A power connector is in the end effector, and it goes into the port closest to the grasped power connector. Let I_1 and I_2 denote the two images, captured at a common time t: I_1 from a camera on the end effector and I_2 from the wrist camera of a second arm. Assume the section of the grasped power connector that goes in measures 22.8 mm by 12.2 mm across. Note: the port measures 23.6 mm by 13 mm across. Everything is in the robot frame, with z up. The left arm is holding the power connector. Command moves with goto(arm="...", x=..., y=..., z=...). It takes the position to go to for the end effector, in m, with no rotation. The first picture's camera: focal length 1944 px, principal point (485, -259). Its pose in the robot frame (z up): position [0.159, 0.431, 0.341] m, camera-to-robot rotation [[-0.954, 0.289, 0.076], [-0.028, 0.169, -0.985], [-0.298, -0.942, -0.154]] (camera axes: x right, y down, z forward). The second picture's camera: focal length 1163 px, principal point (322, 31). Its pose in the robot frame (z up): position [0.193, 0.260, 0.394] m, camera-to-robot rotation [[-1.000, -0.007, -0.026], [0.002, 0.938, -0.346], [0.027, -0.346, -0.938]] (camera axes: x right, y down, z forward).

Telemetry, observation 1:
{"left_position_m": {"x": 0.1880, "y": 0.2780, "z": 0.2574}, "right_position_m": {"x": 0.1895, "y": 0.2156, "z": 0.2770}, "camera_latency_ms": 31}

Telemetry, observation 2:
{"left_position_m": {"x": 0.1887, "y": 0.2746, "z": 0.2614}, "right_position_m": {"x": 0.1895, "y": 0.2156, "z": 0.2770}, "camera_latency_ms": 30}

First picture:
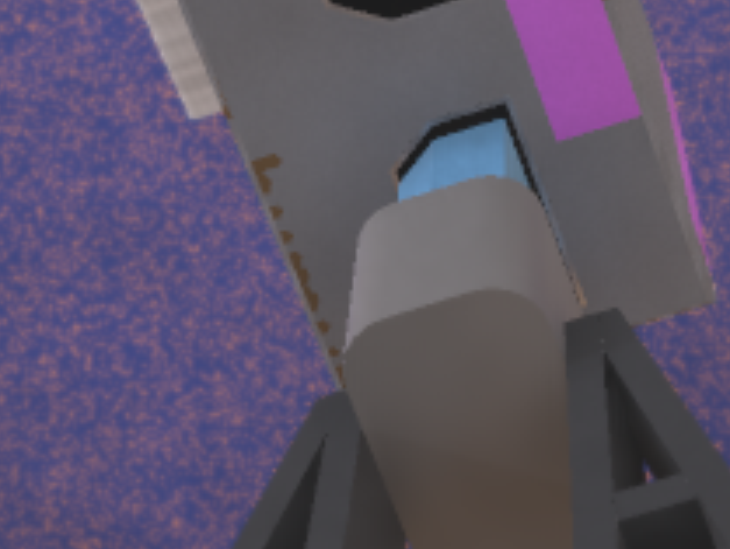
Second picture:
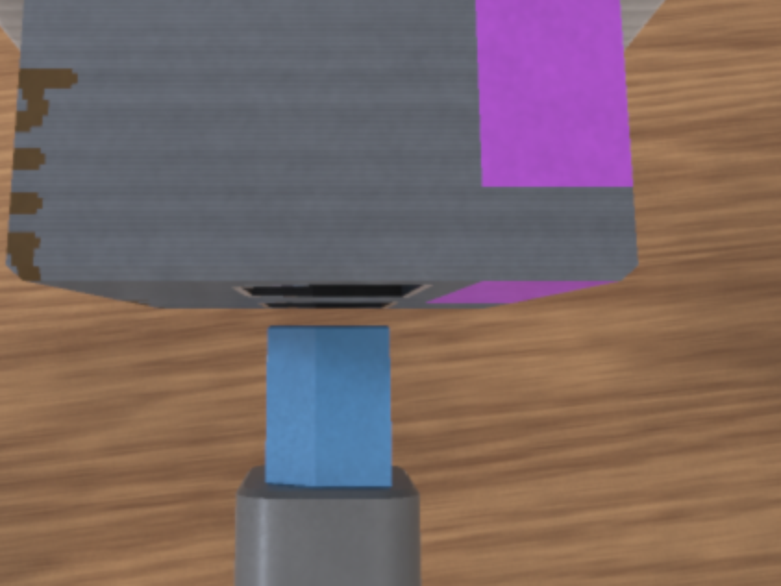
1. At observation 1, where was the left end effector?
{"x": 0.1880, "y": 0.2780, "z": 0.2574}

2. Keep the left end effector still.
goto(arm="left", x=0.1887, y=0.2746, z=0.2614)
